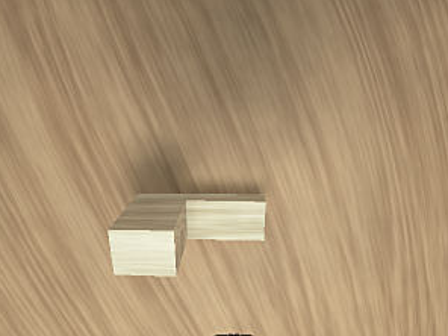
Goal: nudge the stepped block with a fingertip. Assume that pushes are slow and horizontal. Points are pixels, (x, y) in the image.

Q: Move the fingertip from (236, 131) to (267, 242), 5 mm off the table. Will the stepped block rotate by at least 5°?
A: Yes.

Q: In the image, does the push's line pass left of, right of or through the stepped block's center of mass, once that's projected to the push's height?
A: Right of it

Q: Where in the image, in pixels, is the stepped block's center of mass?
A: (174, 226)

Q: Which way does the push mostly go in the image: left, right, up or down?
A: down
